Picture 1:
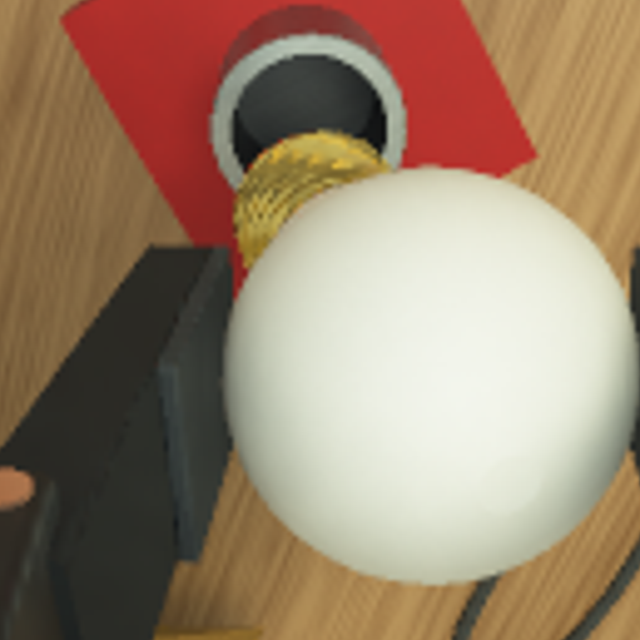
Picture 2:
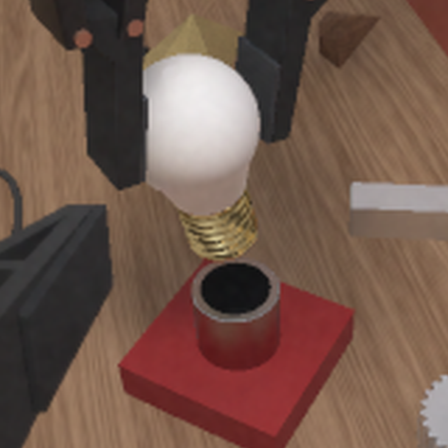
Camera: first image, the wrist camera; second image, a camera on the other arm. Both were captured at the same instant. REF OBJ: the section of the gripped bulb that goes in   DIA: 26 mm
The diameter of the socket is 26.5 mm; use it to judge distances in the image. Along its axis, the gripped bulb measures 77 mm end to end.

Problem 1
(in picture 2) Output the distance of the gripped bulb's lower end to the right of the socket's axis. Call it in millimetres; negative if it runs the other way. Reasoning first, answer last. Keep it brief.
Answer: Leading end at [224, 235], socket at [235, 287]
Gap along the axis ≈ 22.4 mm
Pushed straight in, it lands at [227, 277]
Its miss has a component of 7.4 px to the left
Scale that way ≈ 2.67 px/mm
Offset = 7.4 / 2.67 = 2.8 mm
Answer: -2.8

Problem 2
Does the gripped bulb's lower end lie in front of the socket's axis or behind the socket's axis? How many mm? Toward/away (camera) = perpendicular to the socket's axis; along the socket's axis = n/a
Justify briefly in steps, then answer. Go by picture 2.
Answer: Picture 2: leading end at [224, 235], socket at [235, 287]
Picture 1: leading end at [314, 210], socket at [309, 130]
Let g be the gap along the axis, d the offset away from picture 2's camera, and s the offset to the right in picture 2
s ≈ -2.8 mm
In picture 2 it looks 19.1 mm out along the axis: 0.68 g + 0.74 d = 19.1
In picture 1 it looks -0.9 mm across the axis (right is positive): -0.59 d - 0.81 s = -0.9
Solving: g = 22.2 mm, d = 5.4 mm
Answer: 5.4 mm behind

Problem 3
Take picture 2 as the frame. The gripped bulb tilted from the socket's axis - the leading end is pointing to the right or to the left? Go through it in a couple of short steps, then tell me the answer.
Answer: Leading end at [224, 235]
50 mm back along its center line: [192, 135]
If it were straight, that would be at [217, 123]
The difference has a component of 25.9 px to the left
At about 3.11 px/mm, that's 25.9 / 3.11 = 8.3 mm
Its tail end leans asin(8.3 / 50) = 10° that way, so its leading end points to the right
Answer: Right

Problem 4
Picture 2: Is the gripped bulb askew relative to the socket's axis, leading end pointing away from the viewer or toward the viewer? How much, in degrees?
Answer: 5° away

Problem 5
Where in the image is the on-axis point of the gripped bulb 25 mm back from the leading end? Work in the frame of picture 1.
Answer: [358, 273]

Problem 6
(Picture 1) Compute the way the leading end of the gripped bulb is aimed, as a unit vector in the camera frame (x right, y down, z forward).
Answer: [-0.32, -0.29, 0.90]

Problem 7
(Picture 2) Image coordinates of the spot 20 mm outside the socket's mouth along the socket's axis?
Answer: [233, 249]

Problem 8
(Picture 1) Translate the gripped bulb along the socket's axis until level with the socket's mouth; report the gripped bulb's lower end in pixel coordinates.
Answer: [308, 165]
